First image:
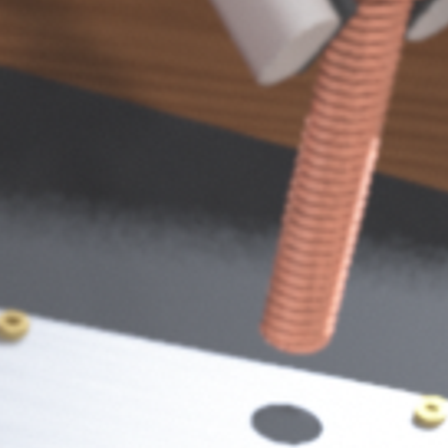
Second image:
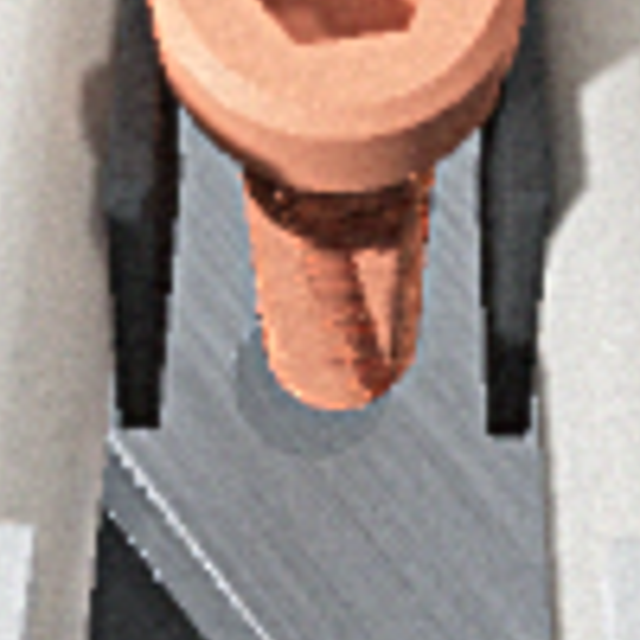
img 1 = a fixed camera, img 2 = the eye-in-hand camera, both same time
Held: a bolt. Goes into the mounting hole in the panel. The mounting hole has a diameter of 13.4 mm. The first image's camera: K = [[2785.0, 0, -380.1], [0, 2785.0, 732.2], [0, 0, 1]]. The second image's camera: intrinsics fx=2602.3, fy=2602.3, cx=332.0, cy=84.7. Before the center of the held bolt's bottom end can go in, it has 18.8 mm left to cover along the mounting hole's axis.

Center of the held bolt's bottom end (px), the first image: (294, 334)
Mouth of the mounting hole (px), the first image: (286, 424)
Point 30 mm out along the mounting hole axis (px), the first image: (316, 280)
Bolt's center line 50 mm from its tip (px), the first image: (356, 70)
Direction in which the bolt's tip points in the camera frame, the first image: [-0.04, 0.74, 0.67]
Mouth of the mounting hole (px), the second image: (312, 377)
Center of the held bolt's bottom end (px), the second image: (339, 335)
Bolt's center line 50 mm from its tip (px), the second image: (338, 126)
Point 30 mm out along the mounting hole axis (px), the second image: (324, 282)
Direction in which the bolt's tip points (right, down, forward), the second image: [0.00, 0.33, 0.94]
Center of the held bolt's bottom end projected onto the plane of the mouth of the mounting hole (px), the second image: (331, 390)
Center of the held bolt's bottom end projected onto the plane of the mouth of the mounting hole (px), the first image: (275, 423)
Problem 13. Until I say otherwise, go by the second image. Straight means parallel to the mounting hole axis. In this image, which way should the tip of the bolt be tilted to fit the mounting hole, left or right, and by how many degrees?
Left, 2 degrees
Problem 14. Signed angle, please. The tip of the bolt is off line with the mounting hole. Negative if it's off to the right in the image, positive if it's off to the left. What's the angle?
-2°
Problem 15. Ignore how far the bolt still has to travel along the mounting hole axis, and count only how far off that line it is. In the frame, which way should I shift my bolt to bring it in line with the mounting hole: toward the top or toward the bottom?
top
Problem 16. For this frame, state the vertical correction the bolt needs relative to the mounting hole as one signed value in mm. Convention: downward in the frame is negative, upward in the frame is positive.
+1.1 mm
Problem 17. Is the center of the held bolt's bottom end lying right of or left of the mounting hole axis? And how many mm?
Right, 1.5 mm
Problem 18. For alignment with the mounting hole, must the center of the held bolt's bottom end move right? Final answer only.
No
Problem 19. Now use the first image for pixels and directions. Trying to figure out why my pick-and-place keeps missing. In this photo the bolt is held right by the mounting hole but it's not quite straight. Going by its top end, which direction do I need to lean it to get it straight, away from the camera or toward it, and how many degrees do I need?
Toward the camera, 2°
